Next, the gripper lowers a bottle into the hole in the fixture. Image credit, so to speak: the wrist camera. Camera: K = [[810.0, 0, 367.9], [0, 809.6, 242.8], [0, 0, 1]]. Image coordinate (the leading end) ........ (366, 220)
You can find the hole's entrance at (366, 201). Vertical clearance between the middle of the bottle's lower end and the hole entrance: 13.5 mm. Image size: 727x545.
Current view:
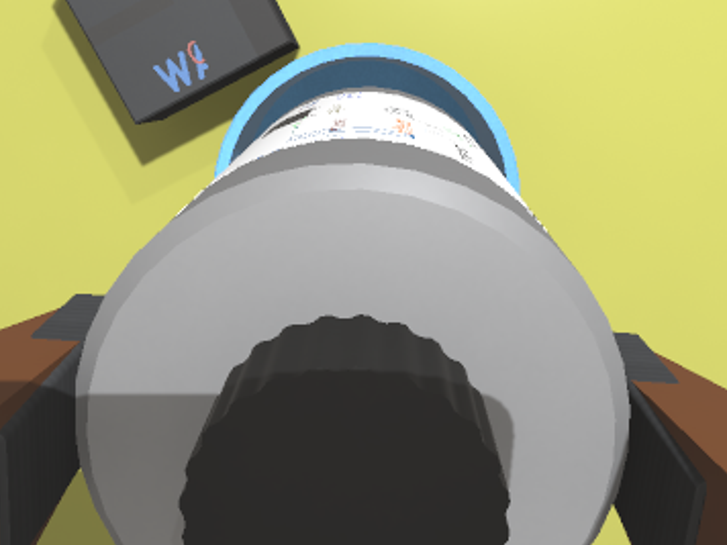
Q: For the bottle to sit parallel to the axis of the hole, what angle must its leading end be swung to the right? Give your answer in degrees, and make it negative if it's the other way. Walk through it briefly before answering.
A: Leading end at (366, 220)
50 mm back along its center line: (361, 298)
If it were straight, that would be at (368, 275)
The difference has a component of 7.5 px to the left
At about 6.58 px/mm, that's 7.5 / 6.58 = 1.1 mm
Its back end leans asin(1.1 / 50) = 1° that way, so its leading end points to the right
Answer: -1
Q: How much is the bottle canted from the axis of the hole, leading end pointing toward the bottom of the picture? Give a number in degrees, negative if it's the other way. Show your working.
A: Leading end at (366, 220)
50 mm back along its center line: (361, 298)
If it were straight, that would be at (368, 275)
The difference has a component of 23.0 px toward the bottom of the picture
At about 6.38 px/mm, that's 23.0 / 6.38 = 3.6 mm
Its back end leans asin(3.6 / 50) = 4° that way, so its leading end points toward the top of the picture
Answer: -4
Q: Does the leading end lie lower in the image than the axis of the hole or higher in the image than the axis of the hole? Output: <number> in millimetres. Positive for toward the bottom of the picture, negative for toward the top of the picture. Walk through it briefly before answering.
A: Leading end at (366, 220), hole at (366, 201)
Gap along the axis ≈ 13.5 mm
Pushed straight in, it lands at (366, 210)
Its miss has a component of 9.6 px toward the bottom of the picture
Scale that way ≈ 4.34 px/mm
Offset = 9.6 / 4.34 = 2.2 mm
Answer: 2.2
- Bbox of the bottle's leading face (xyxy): [244, 96, 489, 335]
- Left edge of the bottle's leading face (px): (244, 220)
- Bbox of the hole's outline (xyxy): [225, 56, 507, 336]
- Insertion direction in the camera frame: [-0.01, -0.19, 0.98]
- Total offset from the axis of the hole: 2.2 mm
